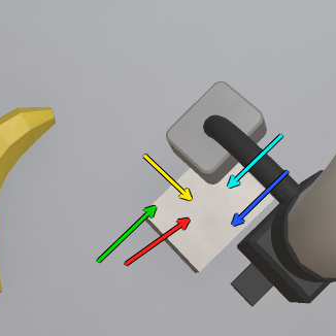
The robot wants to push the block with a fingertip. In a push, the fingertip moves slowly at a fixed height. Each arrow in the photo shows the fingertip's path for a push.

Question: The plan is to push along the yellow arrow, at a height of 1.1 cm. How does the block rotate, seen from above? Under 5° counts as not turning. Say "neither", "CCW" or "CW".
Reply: neither
